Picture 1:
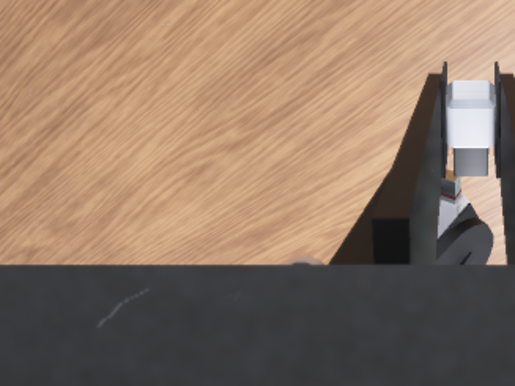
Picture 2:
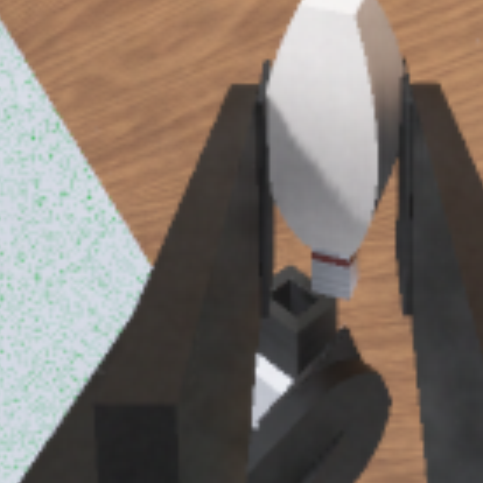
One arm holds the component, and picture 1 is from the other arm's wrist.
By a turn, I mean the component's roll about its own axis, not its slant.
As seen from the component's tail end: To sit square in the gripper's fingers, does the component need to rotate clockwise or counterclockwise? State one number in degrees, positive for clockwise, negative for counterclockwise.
-17.8
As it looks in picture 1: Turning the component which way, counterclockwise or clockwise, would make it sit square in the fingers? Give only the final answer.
Clockwise
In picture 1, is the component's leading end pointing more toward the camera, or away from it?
Toward
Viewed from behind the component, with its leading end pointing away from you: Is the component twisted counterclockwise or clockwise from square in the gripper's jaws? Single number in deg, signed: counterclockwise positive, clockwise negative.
-17.8
